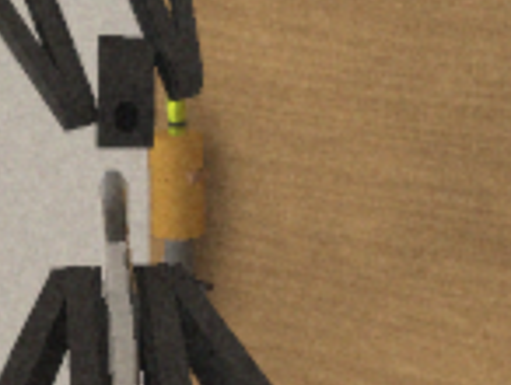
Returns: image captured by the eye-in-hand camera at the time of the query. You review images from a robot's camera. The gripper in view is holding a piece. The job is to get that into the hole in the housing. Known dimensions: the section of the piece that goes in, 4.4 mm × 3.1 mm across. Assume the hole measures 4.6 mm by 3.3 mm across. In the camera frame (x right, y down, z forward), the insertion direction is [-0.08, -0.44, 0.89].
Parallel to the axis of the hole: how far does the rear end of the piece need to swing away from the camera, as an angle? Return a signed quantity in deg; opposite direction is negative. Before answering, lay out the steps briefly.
Tip at [111, 185]
30 mm back along its center line: [119, 297]
If it were straight, that would be at [112, 298]
The difference has a component of 0.8 px closer to the camera
At about 8.88 px/mm, that's 0.8 / 8.88 = 0.1 mm
Its rear end leans asin(0.1 / 30) = 0° that way
So: 0

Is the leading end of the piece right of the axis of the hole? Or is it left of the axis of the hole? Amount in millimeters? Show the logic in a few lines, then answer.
Tip at [111, 185], hole at [126, 117]
Gap along the axis ≈ 28.3 mm
Pushed straight in, it lands at [110, 107]
Its miss has a component of 15.2 px left
Scale that way ≈ 7.28 px/mm
Offset = 15.2 / 7.28 = 2.1 mm
So: left, 2.1 mm

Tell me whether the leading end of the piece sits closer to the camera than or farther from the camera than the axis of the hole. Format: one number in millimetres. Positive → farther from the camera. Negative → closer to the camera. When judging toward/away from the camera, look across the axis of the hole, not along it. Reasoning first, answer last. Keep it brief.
Tip at [111, 185], hole at [126, 117]
Gap along the axis ≈ 28.3 mm
Pushed straight in, it lands at [110, 107]
Its miss has a component of 9.6 px closer to the camera
Scale that way ≈ 6.91 px/mm
Offset = 9.6 / 6.91 = 1.4 mm
So: -1.4

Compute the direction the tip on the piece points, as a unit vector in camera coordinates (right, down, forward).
[-0.10, -0.44, 0.89]

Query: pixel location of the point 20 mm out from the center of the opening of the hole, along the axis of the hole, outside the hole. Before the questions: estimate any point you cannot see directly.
[128, 170]

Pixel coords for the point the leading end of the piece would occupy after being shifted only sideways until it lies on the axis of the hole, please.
[129, 196]

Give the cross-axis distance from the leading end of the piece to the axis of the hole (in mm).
2.5 mm
